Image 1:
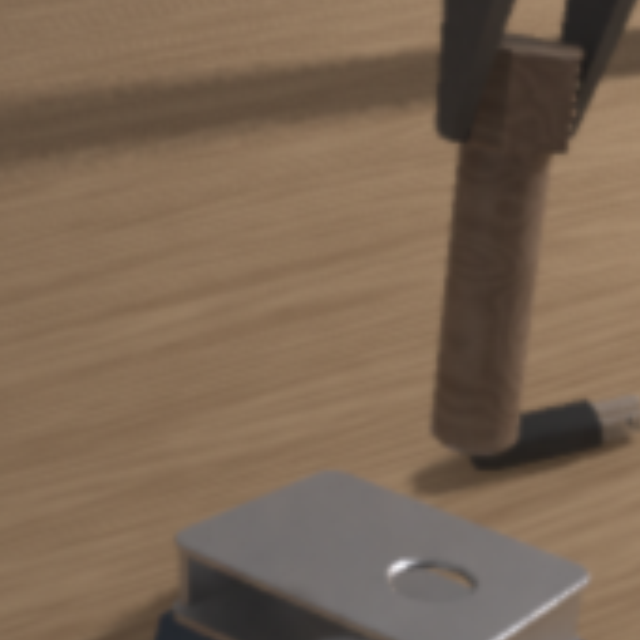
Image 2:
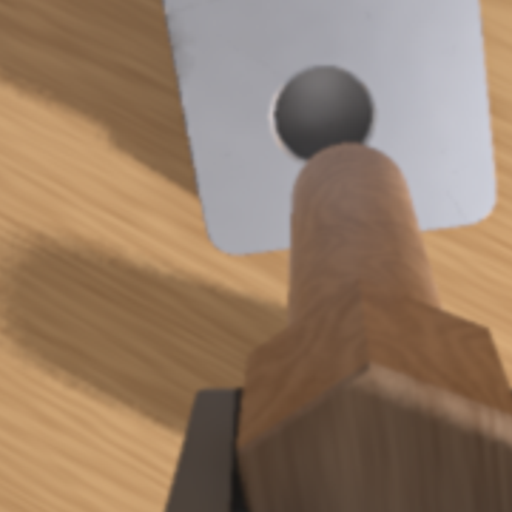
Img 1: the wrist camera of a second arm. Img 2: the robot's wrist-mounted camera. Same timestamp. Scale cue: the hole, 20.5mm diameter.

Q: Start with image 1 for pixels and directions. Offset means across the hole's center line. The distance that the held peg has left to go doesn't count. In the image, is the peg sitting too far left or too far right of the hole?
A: Right
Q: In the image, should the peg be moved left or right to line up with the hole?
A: Left
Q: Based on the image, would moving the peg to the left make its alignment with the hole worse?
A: No
